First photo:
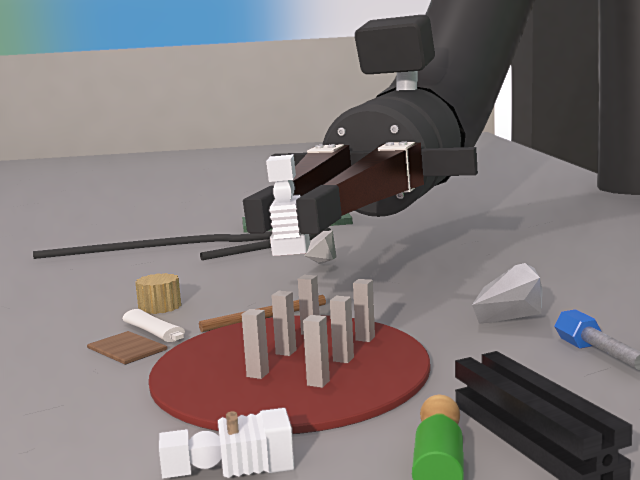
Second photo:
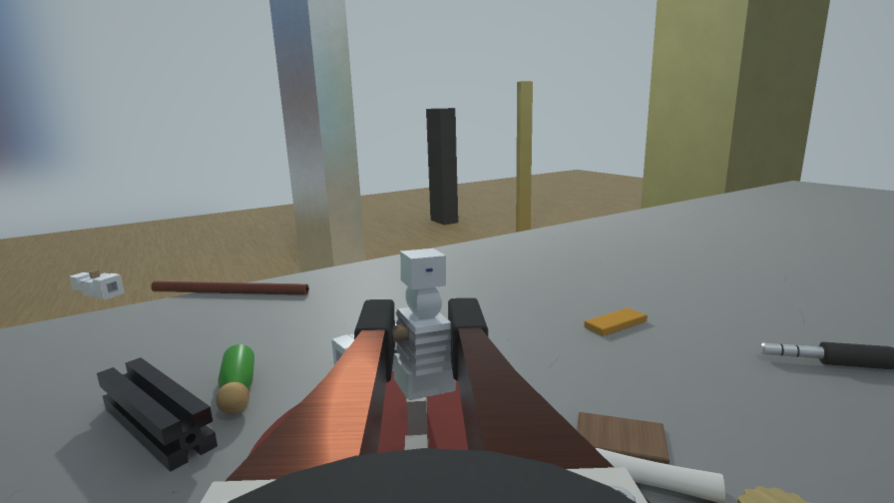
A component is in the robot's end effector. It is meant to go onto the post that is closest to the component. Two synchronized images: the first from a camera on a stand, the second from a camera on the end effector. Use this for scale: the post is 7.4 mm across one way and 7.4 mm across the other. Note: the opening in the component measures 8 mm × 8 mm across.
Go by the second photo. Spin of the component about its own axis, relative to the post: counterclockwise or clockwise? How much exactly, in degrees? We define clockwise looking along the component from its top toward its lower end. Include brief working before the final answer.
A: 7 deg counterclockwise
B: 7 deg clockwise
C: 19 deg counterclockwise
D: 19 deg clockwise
Across its lower end, its midline runs from (400, 389) to (447, 380)
Matched to the post, that would run from (399, 385) to (449, 384)
So it's rolled about 19° counterclockwise
Answer: C
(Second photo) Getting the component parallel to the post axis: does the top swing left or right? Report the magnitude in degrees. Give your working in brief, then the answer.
Lower end at (424, 384)
30 mm back along its center line: (423, 300)
If it were straight, that would be at (420, 302)
The difference has a component of 3.3 px right
At about 3.09 px/mm, that's 3.3 / 3.09 = 1.1 mm
Its top leans asin(1.1 / 30) = 2° that way, so its lower end points left
Answer: left, 2 deg
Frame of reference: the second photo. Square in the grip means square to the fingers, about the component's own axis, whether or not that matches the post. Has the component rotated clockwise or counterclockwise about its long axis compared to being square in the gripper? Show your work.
Across its lower end, its midline runs from (400, 389) to (447, 380)
Square in the fingers, that would run from (399, 385) to (449, 384)
So it's rolled about 19° counterclockwise
Answer: counterclockwise
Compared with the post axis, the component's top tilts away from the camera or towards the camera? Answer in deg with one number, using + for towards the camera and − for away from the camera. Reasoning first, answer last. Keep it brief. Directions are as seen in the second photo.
Lower end at (424, 384)
30 mm back along its center line: (423, 300)
If it were straight, that would be at (420, 302)
The difference has a component of 2.1 px away from the camera
At about 1.15 px/mm, that's 2.1 / 1.15 = 1.8 mm
Its top leans asin(1.8 / 30) = 3° that way, so its lower end points towards the camera
Answer: -3
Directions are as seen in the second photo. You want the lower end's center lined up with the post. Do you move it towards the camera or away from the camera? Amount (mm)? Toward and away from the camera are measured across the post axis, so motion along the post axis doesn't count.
towards, 8.5 mm
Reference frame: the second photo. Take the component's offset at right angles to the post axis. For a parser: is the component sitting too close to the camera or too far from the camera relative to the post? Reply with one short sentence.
It is too far from the camera.
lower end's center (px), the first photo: (291, 249)
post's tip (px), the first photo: (307, 277)
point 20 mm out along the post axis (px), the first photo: (305, 238)
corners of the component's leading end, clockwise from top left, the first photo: (277, 246), (310, 243), (306, 253), (272, 256)
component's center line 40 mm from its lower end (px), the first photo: (281, 169)
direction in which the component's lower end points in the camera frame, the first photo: [0.11, 0.96, 0.27]
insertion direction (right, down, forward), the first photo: [0.05, 0.97, 0.23]
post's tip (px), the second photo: (416, 442)
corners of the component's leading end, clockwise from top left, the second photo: (393, 378), (438, 370), (456, 391), (408, 401)
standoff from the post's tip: 16.0 mm
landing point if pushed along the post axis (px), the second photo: (426, 425)
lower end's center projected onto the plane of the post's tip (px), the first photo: (293, 281)
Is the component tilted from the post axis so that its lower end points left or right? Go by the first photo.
right
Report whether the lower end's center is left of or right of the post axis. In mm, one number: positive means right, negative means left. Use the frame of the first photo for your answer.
-7.0
